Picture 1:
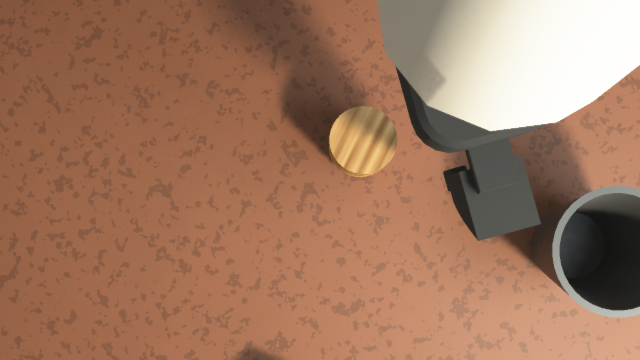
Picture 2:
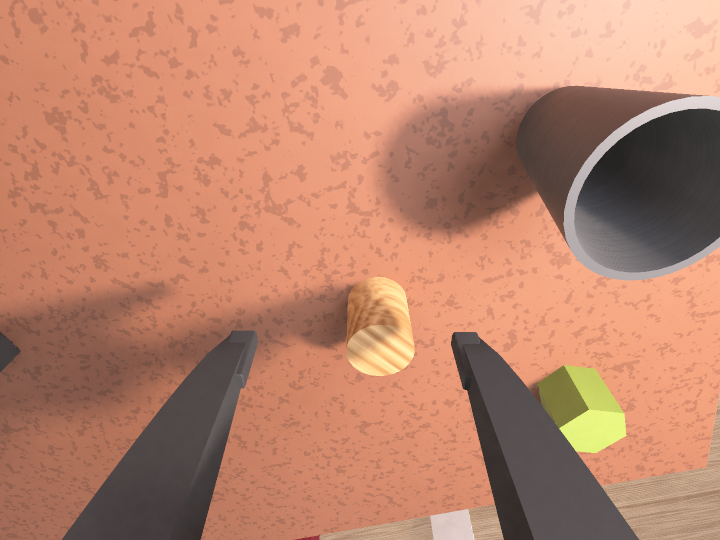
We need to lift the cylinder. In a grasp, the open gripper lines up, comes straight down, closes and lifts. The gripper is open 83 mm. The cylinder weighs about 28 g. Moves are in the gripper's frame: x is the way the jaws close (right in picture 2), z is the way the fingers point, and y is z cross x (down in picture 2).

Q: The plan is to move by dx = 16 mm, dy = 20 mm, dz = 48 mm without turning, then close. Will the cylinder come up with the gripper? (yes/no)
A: no

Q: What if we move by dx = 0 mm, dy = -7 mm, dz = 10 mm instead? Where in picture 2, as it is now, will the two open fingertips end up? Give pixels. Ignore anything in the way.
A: [260, 309] and [448, 310]

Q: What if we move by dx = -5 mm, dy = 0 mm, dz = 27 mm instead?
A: [259, 299] and [431, 300]
